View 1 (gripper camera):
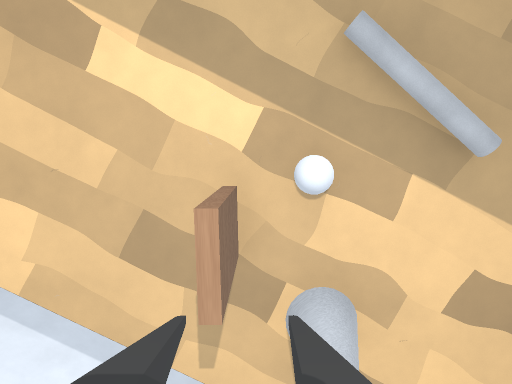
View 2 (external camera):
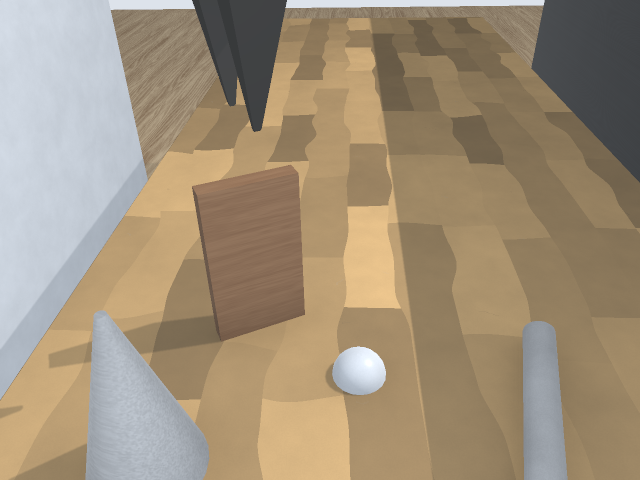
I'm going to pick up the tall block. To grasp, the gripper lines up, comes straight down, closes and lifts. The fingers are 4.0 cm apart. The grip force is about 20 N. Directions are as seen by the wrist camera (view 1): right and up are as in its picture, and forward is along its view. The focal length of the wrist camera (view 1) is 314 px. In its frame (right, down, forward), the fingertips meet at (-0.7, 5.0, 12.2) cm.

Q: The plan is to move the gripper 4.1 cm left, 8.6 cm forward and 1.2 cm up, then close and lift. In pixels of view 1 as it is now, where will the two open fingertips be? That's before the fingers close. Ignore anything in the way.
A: (153, 248) and (213, 247)

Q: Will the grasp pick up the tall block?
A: No.

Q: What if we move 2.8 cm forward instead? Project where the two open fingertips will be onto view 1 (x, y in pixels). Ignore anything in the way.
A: (199, 295) and (282, 295)

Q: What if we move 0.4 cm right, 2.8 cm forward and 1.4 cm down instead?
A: (207, 324) and (290, 324)
